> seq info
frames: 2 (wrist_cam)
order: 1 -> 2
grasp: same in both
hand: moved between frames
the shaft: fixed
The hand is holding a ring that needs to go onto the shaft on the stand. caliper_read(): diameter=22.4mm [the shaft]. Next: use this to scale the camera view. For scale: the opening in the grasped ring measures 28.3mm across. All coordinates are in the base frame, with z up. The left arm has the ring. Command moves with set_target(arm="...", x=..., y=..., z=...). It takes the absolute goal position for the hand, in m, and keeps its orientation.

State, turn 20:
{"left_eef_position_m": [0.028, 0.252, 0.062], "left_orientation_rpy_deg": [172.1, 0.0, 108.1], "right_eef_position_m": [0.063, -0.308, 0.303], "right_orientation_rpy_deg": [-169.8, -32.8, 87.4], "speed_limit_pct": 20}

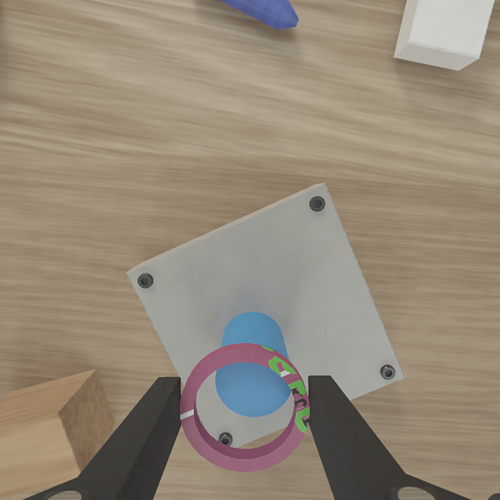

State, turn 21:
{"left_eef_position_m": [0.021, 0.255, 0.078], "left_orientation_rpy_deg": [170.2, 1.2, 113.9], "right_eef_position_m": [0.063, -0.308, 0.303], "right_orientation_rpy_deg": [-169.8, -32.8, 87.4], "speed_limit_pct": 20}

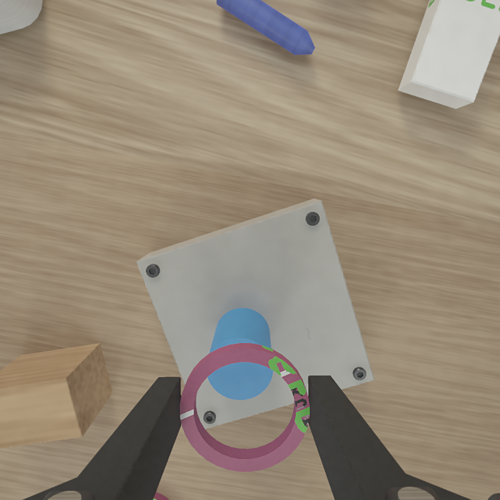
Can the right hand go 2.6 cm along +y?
set_target(arm="right", x=0.063, y=-0.282, z=0.303)
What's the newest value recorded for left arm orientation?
[170.2, 1.2, 113.9]
